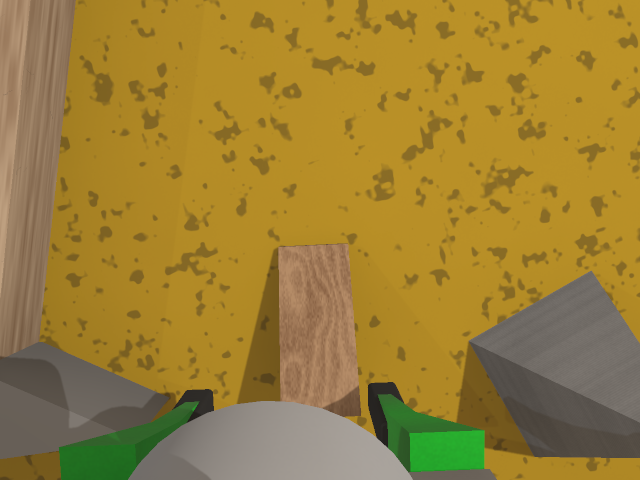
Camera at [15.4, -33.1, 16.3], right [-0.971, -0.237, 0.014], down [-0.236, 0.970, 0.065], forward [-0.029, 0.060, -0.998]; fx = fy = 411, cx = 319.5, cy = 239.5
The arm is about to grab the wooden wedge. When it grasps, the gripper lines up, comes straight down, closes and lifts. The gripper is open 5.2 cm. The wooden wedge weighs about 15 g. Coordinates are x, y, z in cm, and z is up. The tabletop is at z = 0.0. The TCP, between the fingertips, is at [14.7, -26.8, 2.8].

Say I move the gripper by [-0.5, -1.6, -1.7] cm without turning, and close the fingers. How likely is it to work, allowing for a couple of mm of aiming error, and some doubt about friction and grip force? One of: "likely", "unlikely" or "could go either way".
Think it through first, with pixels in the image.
Open fingertips: [247, 344] and [384, 339]
Their height above the table: 1.0 cm
Way in: clear.
The fingers overlap it by 1.0 cm from their tips.
Width at the pads: 2.6 cm
Once gripped, the pads press on it head-on.
Weight: about 15 g
Center of mass: [317, 341], 0.1 cm horizontally from the middle of where it's gripped
The pads can hold that.
Answer: likely
